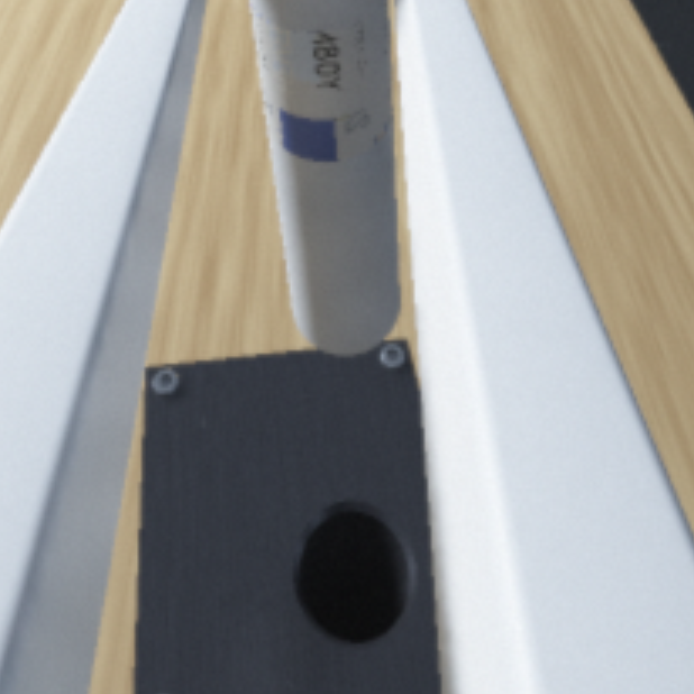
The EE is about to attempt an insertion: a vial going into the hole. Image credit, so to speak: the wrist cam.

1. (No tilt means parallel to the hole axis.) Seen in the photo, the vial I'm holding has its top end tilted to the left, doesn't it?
Yes

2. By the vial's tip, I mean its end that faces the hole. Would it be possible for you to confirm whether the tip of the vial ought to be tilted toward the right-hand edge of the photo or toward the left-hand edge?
It ought to be tilted toward the left-hand edge.

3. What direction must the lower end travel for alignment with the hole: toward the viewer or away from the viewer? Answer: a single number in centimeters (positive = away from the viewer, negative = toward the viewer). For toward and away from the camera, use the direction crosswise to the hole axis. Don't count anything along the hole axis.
-1.7

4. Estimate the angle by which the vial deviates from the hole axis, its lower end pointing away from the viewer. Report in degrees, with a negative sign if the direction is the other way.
+4

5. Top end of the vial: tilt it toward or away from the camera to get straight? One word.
away

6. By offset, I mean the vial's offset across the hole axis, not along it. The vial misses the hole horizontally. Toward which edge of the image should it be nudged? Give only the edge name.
right

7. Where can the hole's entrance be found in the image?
[354, 569]

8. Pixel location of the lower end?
[346, 304]

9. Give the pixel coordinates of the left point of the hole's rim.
[300, 559]

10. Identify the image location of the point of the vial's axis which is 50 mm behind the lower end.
[331, 132]

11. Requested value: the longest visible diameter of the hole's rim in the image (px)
132 px

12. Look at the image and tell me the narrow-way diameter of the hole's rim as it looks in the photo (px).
110 px

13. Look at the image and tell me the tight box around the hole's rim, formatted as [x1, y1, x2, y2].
[299, 507, 409, 639]

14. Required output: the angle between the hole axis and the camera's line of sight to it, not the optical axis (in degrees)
25 degrees

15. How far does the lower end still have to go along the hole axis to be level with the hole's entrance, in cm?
6.1 cm

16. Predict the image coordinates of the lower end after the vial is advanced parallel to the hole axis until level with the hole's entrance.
[330, 477]
